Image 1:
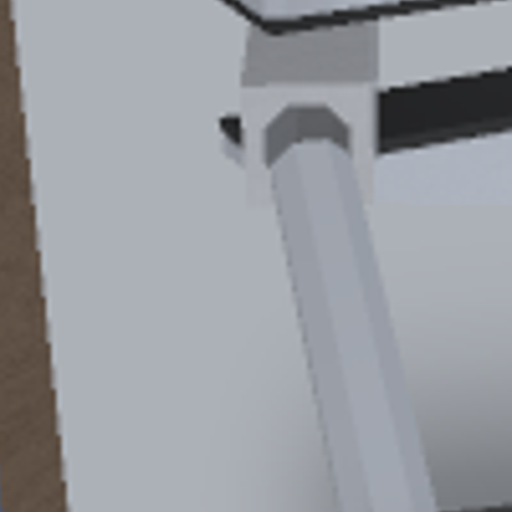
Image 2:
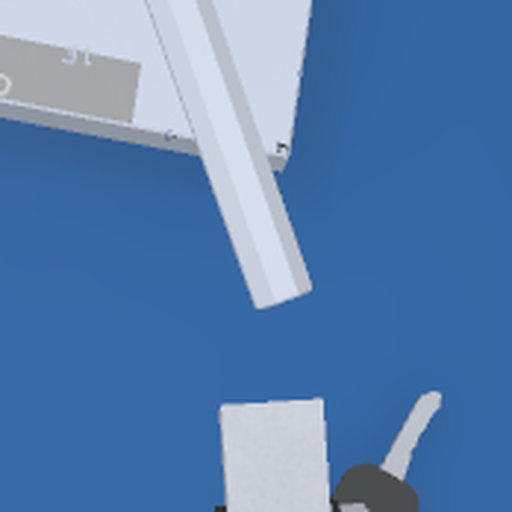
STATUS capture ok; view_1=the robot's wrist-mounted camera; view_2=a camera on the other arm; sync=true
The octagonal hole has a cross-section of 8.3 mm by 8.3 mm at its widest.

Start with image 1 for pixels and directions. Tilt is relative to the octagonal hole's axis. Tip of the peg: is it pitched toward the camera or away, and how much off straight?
Toward, 16°
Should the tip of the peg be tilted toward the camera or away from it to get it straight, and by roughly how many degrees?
Away from the camera, 16°
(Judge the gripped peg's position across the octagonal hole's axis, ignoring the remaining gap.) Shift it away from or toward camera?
Away
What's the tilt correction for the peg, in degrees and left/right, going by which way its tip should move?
11° right
